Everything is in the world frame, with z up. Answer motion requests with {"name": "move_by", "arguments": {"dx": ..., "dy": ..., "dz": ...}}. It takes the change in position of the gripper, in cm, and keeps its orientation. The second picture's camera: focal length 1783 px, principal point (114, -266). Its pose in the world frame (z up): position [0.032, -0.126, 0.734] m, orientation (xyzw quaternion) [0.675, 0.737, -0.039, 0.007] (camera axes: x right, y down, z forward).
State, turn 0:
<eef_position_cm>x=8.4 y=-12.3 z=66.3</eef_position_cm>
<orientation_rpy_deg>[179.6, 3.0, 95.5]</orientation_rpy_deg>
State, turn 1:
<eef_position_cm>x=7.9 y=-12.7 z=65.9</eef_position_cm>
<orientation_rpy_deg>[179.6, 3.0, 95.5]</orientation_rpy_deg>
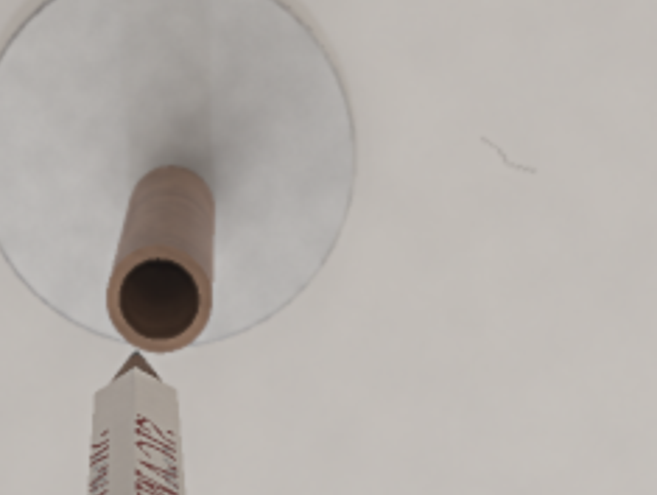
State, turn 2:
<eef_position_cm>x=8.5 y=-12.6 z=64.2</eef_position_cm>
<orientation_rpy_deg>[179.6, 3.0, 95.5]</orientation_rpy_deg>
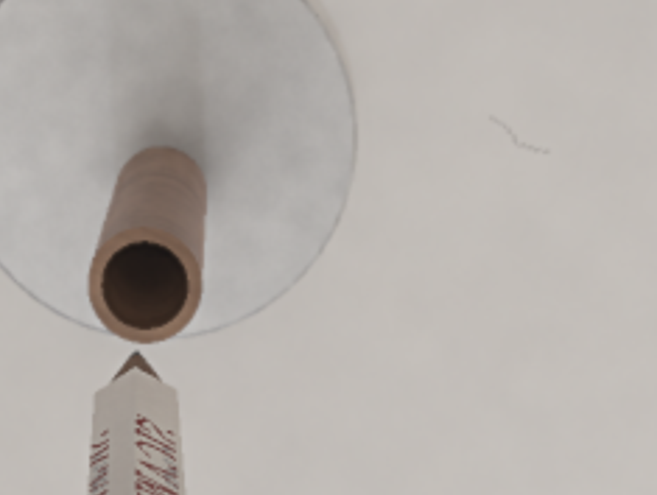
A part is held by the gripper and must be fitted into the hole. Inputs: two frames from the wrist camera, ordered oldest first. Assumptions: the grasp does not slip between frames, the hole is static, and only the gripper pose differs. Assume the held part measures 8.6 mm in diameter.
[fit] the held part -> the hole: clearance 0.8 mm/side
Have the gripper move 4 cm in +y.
{"name": "move_by", "arguments": {"dx": 0.0, "dy": 4.0, "dz": 0.0}}
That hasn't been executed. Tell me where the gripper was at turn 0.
x=8.4 y=-12.3 z=66.3
